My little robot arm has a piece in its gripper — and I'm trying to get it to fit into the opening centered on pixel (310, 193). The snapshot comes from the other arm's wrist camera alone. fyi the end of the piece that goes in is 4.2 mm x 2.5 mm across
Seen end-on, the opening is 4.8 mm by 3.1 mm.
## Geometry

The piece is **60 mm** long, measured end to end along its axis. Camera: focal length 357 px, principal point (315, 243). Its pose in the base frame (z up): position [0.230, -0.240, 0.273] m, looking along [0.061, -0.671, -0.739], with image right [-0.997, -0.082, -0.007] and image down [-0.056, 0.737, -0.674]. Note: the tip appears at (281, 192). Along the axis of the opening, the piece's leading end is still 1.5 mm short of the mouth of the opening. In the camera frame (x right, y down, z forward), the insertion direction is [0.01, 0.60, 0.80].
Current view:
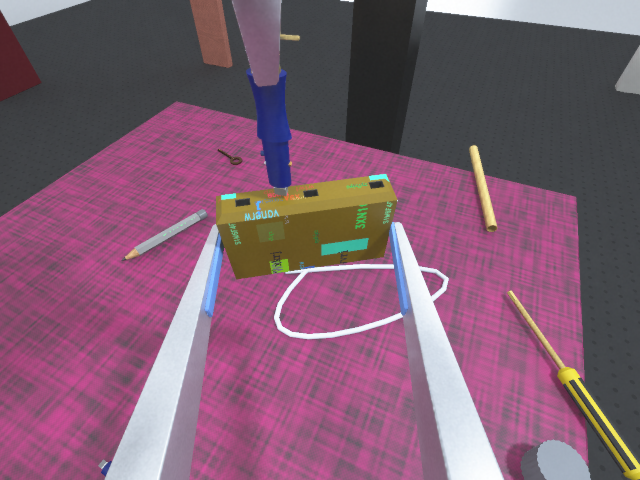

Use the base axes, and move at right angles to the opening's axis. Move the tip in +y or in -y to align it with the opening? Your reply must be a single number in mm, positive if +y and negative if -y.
-2.0
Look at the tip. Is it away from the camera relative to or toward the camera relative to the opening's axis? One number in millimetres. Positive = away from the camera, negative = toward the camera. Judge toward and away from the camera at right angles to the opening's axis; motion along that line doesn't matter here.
-0.3
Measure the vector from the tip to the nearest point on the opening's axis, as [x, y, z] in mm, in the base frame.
[-10.0, -2.0, 0.2]
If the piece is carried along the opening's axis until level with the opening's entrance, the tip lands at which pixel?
(281, 196)
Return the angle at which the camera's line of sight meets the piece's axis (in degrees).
47°
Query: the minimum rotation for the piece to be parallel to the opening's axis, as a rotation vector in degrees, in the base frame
[-2, -1, 0]
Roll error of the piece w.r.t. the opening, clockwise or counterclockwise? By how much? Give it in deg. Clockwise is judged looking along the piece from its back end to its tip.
Unclear from this view: somewhere between 33° clockwise and 5° clockwise. A closer look or another angle would help.
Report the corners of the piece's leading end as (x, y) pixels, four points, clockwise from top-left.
(276, 189), (288, 191), (286, 196), (274, 194)
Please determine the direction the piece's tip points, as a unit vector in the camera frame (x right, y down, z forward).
[0.02, 0.62, 0.78]
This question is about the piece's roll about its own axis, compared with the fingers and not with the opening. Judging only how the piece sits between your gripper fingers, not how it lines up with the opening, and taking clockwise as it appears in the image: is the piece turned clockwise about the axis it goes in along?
Yes
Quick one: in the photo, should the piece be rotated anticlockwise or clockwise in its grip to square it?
It should be rotated anticlockwise in its grip.
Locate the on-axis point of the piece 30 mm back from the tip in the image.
(271, 114)
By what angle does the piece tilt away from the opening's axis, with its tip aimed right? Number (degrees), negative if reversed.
0
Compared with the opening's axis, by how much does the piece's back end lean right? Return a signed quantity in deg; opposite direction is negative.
0
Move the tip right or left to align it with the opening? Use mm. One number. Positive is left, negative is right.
-10.2
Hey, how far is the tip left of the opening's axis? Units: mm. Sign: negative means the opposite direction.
+10.2
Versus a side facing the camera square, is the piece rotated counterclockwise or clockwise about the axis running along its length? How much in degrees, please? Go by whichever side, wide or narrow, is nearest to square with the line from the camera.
Hard to tell from this view: probably between 34° clockwise and 6° clockwise. I'd look again from closer, or from another side.
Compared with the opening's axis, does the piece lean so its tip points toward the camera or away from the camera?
Toward
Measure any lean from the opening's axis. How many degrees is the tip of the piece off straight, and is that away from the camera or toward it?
2°, toward the camera
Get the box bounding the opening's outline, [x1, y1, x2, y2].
[303, 189, 318, 197]
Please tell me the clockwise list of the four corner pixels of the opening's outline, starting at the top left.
(303, 191), (316, 189), (318, 195), (304, 197)
